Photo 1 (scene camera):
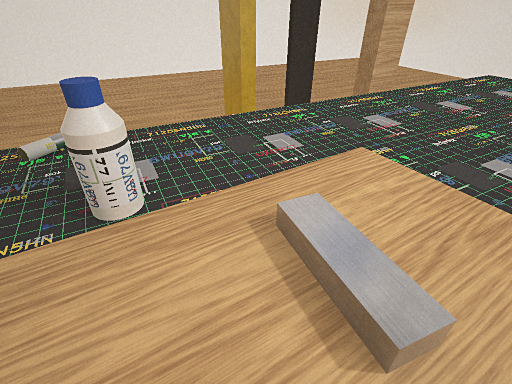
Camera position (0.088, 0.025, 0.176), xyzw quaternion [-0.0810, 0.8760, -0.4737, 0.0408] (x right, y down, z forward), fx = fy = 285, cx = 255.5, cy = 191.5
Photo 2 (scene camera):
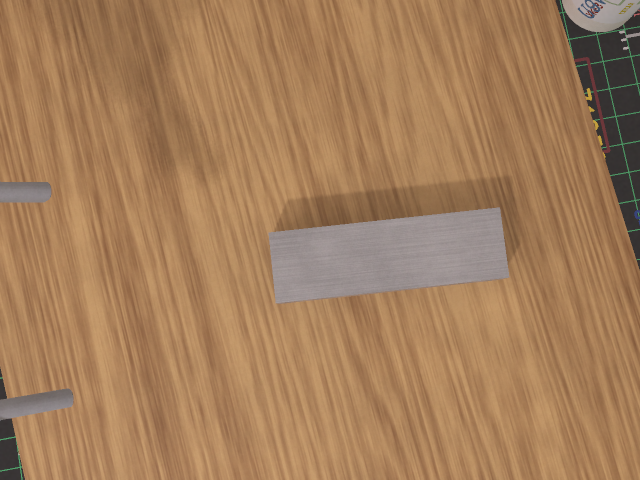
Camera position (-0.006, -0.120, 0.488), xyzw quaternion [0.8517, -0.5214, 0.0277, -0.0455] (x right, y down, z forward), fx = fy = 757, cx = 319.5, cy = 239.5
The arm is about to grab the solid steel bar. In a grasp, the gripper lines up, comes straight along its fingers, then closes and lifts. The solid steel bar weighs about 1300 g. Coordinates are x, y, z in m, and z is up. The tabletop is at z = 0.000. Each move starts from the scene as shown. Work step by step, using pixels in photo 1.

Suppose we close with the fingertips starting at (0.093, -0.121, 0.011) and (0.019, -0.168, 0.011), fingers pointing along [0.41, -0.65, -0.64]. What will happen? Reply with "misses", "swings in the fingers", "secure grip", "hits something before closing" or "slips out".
Open fingertips: (284, 271) and (376, 241)
Their height above the table: 0.011 m
Way in: clear.
The fingers overlap it by 0.031 m from their tips.
Width at the pads: 0.043 m
Once gripped, the pads press on it head-on.
Weight: about 1300 g
Center of mass: (343, 260)
The pads can hold that.
Answer: secure grip

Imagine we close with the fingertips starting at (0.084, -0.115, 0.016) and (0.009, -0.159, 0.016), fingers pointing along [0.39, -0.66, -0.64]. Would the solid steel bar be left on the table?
Open fingertips: (295, 276) and (392, 246)
Their height above the table: 0.016 m
Way in: clear.
The fingers overlap it by 0.025 m from their tips.
Width at the pads: 0.043 m
Once gripped, the pads press on it head-on.
Weight: about 1300 g
Center of mass: (343, 260)
The pads can hold that.
Answer: No

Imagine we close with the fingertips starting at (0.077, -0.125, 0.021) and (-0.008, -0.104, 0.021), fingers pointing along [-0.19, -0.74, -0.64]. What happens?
Open fingertips: (307, 262) and (443, 306)
Their height above the table: 0.021 m
Way in: a finger hits the solid steel bar at (452, 322).
Answer: A finger hits the solid steel bar on the way in.

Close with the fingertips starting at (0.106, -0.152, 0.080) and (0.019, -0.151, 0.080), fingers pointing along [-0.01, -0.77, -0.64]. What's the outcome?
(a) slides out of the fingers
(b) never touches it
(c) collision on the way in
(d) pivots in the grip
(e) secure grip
Open fingertips: (275, 168) and (407, 181)
Their height above the table: 0.080 m
Way in: clear.
Between the pads: nothing. They close 0.063 m to the side of it.
Answer: b
